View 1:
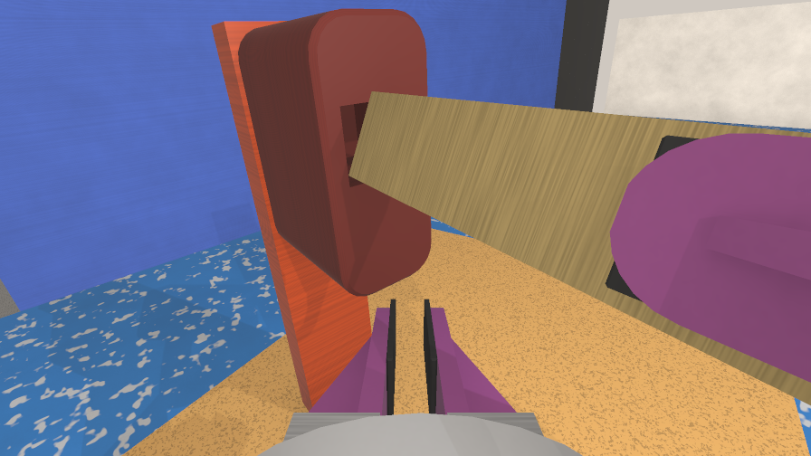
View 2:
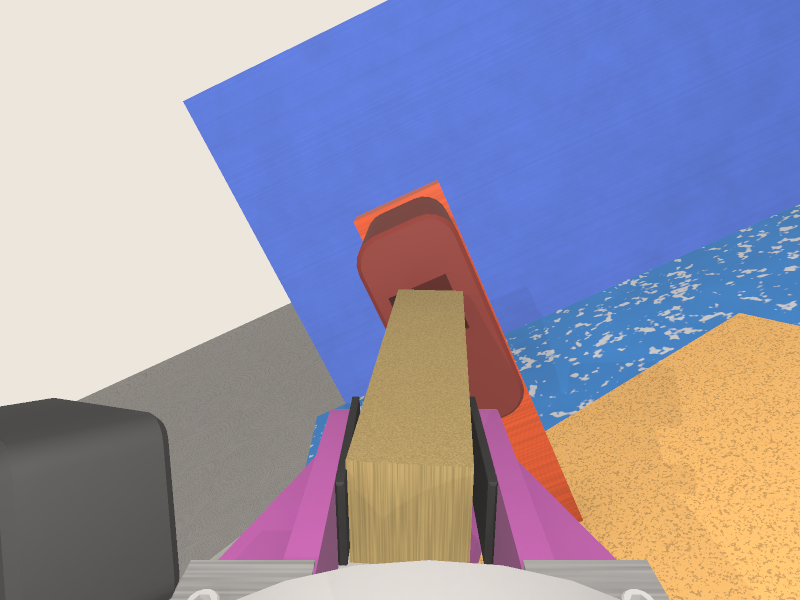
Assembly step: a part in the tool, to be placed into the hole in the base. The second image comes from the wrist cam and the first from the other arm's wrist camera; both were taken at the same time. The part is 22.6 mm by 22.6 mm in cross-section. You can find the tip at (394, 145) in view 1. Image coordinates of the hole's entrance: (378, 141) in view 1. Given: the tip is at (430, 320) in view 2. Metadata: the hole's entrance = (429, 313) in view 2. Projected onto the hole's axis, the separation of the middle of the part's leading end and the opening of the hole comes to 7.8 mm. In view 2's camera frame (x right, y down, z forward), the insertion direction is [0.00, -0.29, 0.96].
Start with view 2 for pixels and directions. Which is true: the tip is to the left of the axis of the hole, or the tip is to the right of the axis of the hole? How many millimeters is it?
0 mm
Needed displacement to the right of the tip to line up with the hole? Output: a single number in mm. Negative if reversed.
0
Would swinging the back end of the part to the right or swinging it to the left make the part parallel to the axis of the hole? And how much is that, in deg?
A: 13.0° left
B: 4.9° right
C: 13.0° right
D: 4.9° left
B
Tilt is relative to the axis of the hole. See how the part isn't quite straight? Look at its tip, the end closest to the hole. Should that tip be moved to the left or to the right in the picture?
Left
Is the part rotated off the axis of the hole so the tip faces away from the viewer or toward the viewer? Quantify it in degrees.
Toward, 1.2°
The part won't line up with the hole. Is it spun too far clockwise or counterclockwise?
It's spun 24.4° too far clockwise.
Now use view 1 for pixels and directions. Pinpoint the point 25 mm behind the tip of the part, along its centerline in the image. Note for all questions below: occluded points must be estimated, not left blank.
(451, 162)
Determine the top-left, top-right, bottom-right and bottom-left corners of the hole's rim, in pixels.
(339, 106), (406, 96), (410, 170), (349, 187)
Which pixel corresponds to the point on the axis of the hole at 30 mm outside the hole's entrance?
(450, 158)
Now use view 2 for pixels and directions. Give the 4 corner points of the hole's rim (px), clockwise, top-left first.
(388, 298), (445, 273), (469, 327), (413, 351)
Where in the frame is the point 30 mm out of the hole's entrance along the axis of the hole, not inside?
(433, 343)
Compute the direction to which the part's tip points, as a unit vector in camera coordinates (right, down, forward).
[0.08, -0.32, 0.94]
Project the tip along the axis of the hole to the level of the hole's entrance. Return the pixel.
(429, 313)
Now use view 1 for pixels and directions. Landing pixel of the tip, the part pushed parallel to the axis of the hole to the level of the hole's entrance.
(378, 141)
